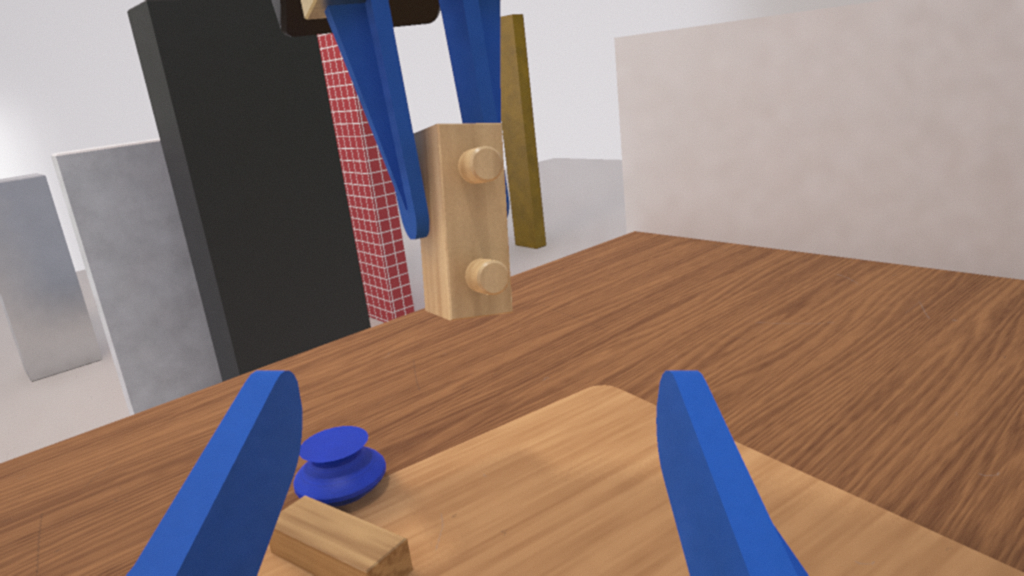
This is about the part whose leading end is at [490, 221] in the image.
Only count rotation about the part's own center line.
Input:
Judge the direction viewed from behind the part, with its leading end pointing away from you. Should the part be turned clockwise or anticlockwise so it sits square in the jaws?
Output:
Clockwise
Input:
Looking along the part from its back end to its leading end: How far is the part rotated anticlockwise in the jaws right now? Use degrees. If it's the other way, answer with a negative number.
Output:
7
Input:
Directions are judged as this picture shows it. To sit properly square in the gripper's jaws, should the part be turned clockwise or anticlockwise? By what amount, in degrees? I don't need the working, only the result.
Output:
Anticlockwise, 7°
